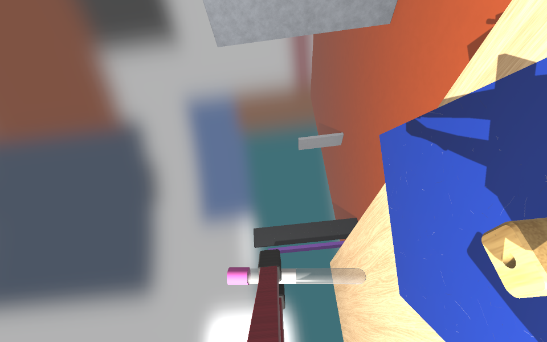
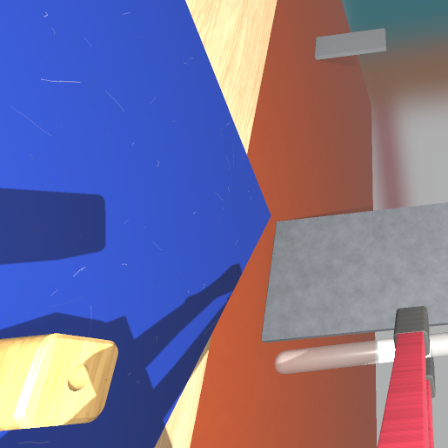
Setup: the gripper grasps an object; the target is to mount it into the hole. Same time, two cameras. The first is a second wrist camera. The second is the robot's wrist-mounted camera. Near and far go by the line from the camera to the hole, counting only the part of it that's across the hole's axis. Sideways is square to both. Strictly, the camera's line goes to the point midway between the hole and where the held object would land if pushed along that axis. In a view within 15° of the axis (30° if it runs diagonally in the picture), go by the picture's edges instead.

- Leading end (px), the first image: [365, 276]
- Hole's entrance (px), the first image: [508, 259]
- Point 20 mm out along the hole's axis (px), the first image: [472, 262]
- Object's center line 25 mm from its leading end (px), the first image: [321, 276]
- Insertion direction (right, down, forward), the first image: [0.99, -0.11, -0.04]
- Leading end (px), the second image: [275, 363]
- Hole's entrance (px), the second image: [78, 377]
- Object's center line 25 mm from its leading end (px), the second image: [340, 355]
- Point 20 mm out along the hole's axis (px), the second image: [126, 373]
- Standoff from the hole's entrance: 0.0815 m
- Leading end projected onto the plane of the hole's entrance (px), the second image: [73, 382]
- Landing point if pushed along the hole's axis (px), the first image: [512, 262]
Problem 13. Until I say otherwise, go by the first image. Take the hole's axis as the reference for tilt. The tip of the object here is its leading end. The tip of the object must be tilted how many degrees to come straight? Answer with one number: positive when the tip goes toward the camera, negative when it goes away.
-2°
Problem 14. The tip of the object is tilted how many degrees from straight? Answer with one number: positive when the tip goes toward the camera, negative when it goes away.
+2°
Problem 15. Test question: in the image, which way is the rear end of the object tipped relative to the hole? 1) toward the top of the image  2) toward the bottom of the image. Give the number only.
1
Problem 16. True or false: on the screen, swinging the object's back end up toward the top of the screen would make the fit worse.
True
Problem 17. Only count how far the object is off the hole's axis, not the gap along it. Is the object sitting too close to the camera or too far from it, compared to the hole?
Too close
